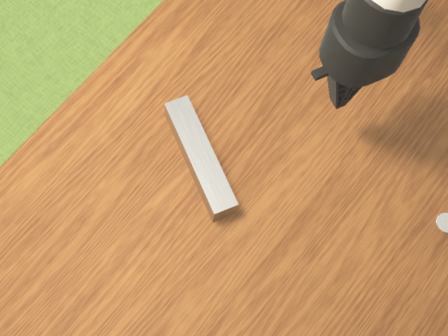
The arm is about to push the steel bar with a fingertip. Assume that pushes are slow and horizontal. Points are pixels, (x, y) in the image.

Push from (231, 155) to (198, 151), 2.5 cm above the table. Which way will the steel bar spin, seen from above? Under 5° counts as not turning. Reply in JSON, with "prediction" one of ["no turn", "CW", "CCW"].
{"prediction": "no turn"}
